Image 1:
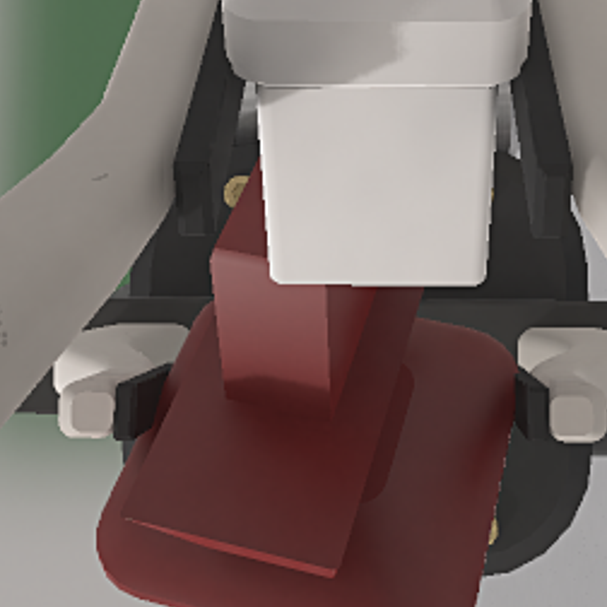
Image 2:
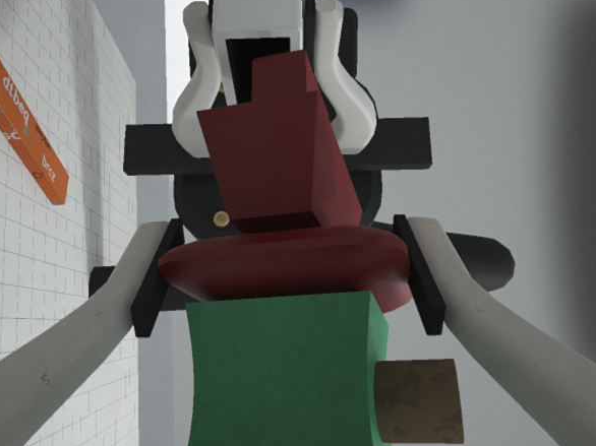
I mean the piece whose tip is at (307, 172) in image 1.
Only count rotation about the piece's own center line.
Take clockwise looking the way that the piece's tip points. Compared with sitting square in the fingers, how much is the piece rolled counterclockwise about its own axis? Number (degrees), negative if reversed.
+14
